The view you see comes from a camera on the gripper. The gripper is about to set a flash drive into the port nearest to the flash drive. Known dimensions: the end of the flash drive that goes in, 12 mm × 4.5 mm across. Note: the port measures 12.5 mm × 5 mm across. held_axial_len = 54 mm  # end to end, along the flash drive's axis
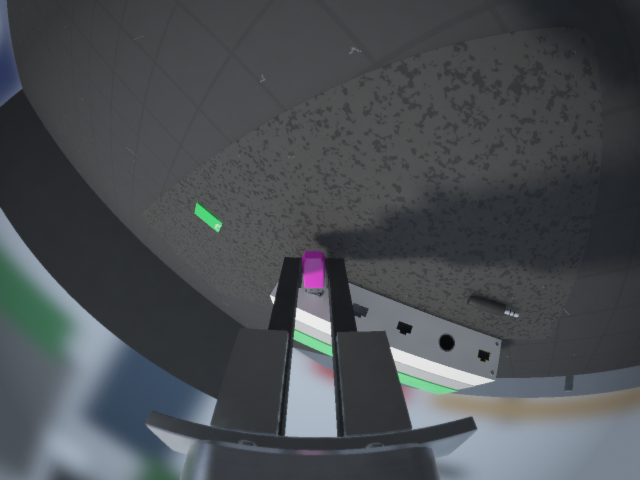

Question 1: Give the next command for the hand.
Twist the flash drive 24 degrees clockwise, as seen from its tail end. Then slide it straight in.
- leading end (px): (314, 290)
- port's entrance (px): (314, 291)
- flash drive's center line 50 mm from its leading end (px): (313, 257)
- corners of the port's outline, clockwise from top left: (308, 285), (323, 291), (320, 296), (306, 290)
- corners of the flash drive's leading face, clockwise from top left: (307, 287), (322, 287), (322, 292), (306, 292)
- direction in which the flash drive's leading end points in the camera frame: [0.00, 0.57, 0.82]
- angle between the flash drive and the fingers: 59 degrees
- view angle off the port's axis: 24 degrees
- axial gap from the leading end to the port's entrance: 2 mm
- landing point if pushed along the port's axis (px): (314, 290)
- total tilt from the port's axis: 2 degrees
